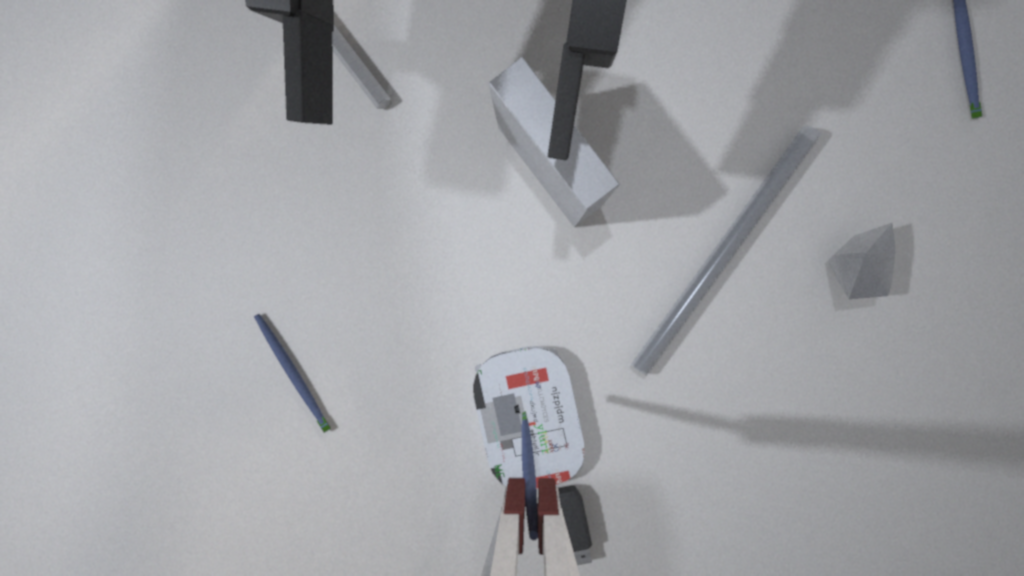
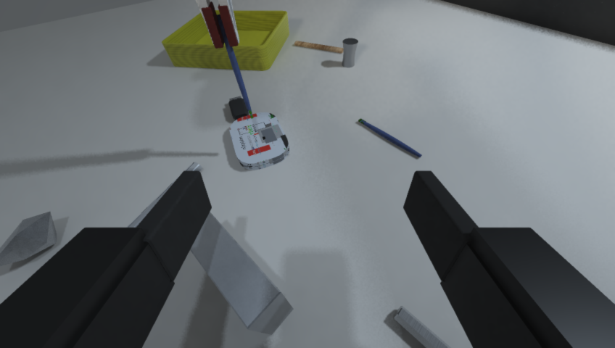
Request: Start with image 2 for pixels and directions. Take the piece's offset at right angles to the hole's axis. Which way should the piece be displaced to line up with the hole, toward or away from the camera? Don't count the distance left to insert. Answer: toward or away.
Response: away

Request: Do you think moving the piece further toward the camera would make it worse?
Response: Yes

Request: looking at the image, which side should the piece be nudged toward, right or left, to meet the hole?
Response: right

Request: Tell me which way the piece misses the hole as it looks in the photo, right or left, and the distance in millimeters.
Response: Left, 5.3 millimeters

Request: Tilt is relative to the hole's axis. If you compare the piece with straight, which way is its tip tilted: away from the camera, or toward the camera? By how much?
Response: Toward the camera, 11.8 degrees

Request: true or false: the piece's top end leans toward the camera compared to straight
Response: false

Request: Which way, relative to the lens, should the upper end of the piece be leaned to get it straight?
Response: Toward the lens
